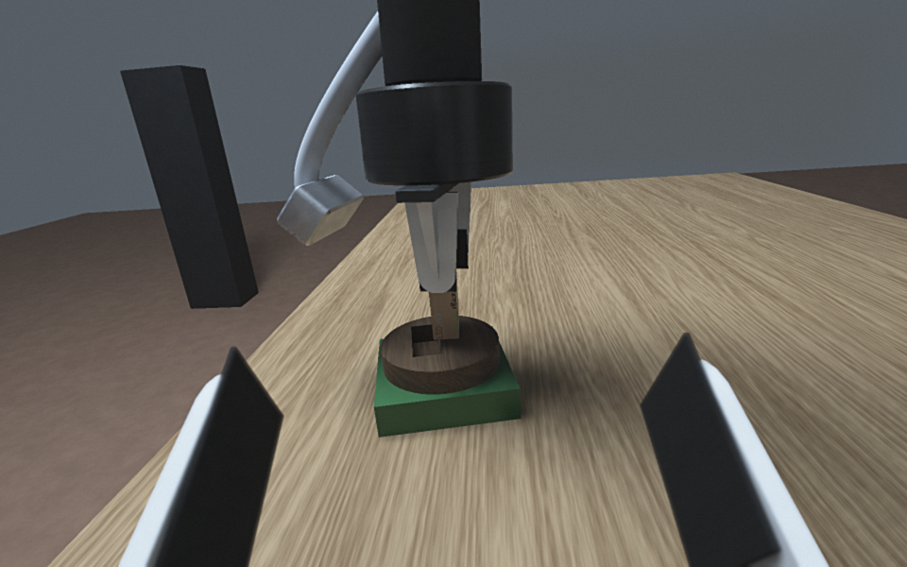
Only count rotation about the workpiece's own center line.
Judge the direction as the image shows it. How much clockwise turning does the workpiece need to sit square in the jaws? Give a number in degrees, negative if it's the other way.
+10
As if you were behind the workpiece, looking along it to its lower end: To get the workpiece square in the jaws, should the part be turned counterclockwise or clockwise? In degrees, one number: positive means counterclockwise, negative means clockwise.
-10
